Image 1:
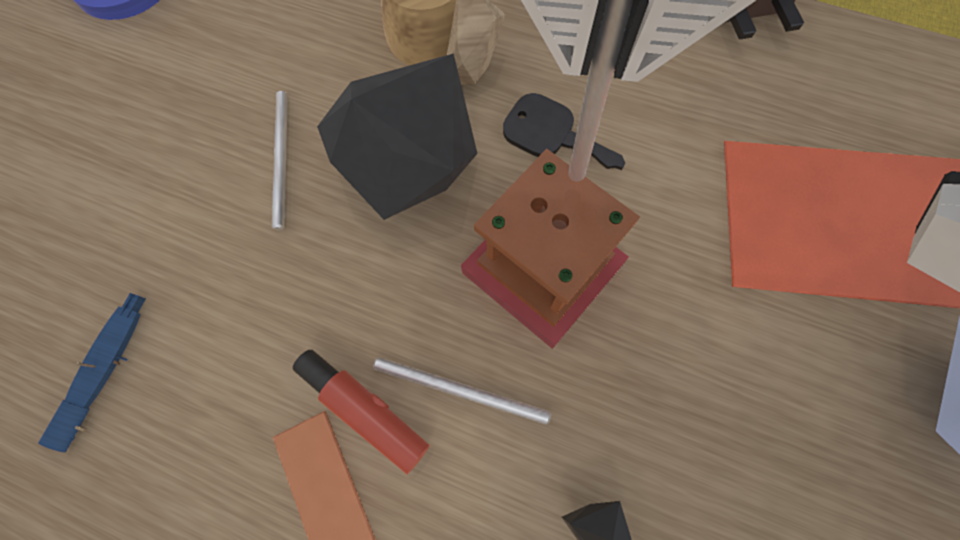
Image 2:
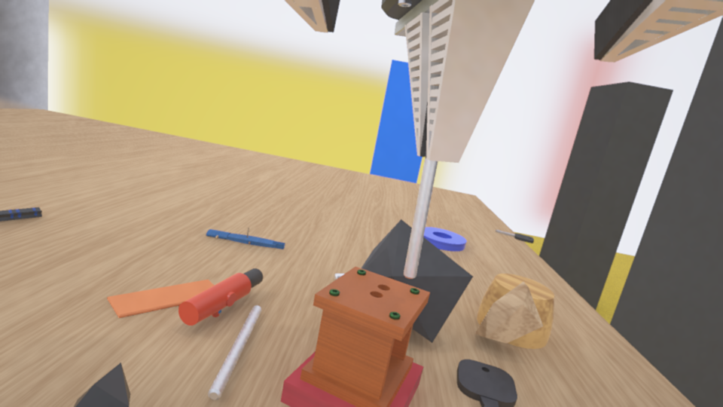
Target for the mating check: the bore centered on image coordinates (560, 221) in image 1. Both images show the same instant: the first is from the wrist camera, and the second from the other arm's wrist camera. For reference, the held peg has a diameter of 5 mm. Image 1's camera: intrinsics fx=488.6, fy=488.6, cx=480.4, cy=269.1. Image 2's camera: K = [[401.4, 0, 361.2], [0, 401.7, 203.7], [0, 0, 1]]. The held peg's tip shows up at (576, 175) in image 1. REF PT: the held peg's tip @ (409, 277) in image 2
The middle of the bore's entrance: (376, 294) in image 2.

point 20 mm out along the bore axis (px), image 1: (570, 191)
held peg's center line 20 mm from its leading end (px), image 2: (418, 228)
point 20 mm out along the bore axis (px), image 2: (386, 248)
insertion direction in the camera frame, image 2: [-0.19, 0.96, 0.23]
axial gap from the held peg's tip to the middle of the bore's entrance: 10.0 mm
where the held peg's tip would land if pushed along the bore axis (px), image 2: (404, 299)
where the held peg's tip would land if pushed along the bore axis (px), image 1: (571, 190)
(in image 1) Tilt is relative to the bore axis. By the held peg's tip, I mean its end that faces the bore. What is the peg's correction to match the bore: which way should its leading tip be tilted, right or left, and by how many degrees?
Left, 2 degrees
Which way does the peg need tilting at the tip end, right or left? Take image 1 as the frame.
Left
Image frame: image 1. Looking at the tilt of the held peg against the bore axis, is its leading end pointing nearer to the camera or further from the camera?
further
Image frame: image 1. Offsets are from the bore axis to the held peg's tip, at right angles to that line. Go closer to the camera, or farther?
Closer.
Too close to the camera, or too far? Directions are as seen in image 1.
Too far.
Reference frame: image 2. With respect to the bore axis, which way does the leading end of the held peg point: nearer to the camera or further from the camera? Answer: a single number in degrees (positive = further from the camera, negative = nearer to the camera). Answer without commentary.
-2
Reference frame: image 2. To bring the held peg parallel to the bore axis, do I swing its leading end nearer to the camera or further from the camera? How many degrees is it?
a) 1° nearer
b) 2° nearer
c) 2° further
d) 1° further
c
